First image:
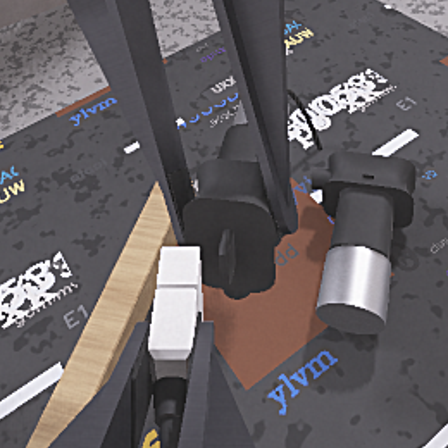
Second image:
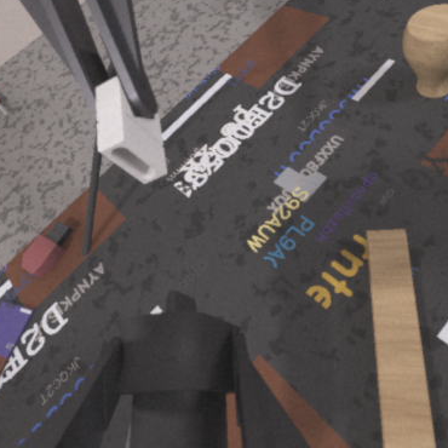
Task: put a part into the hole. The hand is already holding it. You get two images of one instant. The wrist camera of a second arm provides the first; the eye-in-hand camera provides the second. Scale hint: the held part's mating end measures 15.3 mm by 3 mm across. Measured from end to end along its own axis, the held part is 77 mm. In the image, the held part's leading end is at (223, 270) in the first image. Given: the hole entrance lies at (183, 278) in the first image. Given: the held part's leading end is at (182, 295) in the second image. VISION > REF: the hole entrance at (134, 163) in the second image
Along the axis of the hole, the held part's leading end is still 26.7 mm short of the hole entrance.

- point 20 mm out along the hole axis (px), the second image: (141, 231)
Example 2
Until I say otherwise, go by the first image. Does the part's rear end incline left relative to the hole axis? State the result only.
no
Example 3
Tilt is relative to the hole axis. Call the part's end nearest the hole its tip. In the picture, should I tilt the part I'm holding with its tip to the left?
No
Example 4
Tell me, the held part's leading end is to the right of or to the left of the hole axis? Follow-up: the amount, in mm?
9.8 mm right
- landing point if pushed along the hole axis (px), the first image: (221, 361)
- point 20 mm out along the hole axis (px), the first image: (189, 209)
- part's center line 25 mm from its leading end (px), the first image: (240, 206)
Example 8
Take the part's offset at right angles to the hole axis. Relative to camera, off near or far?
Far
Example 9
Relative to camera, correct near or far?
Near
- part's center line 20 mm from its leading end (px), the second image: (181, 371)
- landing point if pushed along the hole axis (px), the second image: (171, 215)
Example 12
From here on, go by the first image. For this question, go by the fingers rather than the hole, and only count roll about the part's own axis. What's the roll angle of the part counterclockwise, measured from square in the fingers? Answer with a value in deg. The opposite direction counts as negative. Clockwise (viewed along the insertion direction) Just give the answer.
22.5
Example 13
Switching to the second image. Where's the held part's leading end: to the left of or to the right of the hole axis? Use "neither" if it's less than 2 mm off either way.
right
